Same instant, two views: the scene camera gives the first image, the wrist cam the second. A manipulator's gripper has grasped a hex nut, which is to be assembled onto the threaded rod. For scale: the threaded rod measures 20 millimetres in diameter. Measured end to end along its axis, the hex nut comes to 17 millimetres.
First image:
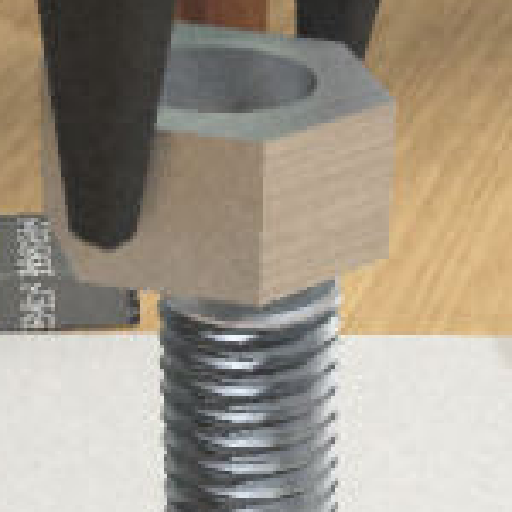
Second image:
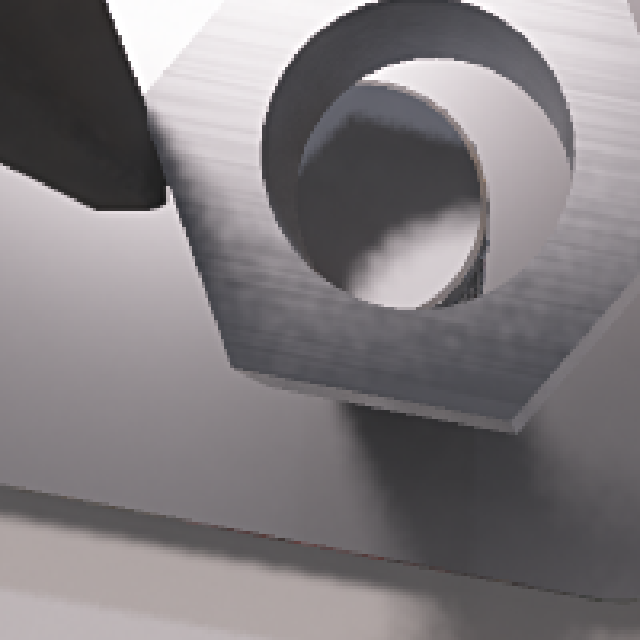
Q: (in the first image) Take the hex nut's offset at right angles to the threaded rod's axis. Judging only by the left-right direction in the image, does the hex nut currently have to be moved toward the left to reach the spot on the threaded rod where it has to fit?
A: No
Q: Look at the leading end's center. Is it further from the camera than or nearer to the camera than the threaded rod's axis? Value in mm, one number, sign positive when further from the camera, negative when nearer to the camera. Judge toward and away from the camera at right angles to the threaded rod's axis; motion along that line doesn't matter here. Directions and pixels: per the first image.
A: -4.1
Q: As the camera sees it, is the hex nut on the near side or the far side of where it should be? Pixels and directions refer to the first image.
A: the near side
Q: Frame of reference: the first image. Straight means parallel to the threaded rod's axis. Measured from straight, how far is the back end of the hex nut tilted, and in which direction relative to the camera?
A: 2.4°, away from the camera
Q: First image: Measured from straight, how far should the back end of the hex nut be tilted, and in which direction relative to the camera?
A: 2.4°, toward the camera
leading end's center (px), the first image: [213, 235]
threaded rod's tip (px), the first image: [249, 277]
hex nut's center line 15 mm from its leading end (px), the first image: [215, 97]
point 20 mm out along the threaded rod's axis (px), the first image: [248, 100]
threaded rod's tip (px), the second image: [363, 202]
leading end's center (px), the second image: [434, 197]
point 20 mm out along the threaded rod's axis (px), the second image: [348, 151]
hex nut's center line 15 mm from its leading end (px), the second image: [419, 158]
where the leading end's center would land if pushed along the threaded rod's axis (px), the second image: [435, 212]
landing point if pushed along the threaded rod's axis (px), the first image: [214, 294]
